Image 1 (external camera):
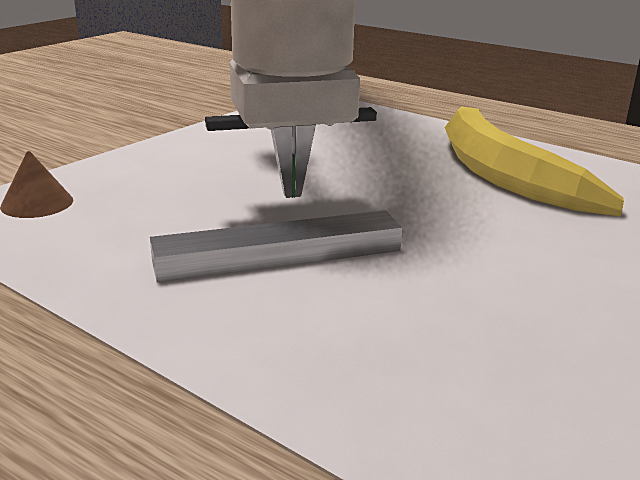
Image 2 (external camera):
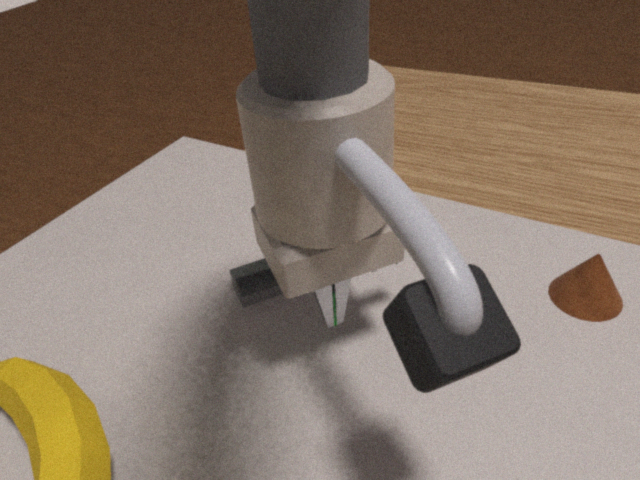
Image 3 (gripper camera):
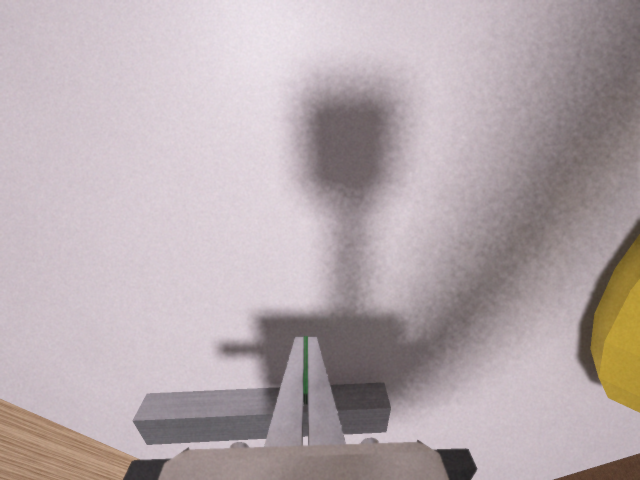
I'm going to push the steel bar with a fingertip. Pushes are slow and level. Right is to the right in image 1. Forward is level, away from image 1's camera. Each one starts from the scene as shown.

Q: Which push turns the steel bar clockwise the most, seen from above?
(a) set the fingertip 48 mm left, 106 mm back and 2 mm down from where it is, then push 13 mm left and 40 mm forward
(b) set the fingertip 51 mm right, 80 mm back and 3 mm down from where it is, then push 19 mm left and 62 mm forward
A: (a)

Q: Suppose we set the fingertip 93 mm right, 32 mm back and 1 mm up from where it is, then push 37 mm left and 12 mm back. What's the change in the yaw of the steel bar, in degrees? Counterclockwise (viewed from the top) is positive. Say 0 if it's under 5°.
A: 0

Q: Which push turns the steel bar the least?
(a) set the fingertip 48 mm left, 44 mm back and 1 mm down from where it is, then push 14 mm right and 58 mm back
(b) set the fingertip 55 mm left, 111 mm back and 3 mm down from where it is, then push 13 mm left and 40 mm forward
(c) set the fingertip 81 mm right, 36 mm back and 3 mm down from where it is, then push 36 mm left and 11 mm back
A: (c)

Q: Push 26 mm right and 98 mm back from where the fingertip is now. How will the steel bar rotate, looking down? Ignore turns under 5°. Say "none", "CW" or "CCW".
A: CW

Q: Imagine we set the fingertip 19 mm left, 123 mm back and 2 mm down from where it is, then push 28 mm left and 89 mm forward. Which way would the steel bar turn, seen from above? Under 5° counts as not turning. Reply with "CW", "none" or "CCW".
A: CW
